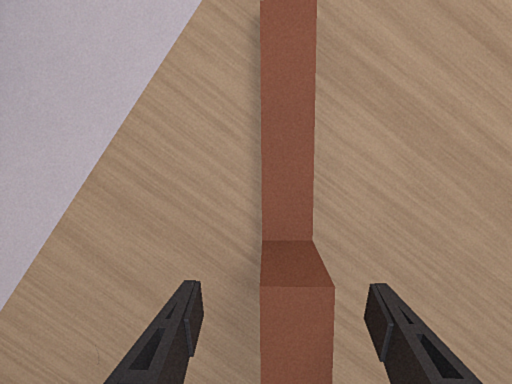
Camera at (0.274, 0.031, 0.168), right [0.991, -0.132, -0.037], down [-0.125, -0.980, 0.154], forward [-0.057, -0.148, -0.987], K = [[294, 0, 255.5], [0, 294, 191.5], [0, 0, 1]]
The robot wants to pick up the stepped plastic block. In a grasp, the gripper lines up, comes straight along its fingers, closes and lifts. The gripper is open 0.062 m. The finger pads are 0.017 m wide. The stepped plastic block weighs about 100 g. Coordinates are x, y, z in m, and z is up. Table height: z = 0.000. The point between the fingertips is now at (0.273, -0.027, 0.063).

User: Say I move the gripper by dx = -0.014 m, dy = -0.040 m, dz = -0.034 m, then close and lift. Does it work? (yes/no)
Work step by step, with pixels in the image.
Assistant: Open fingertips: (201, 338) and (321, 341)
Their height above the table: 0.029 m
Way in: clear.
The fingers overlap it by 0.020 m from their tips.
Width at the pads: 0.028 m
Once gripped, the pads press on it head-on.
Weight: about 100 g
Center of mass: (289, 244)
The pads can hold that.
Answer: yes
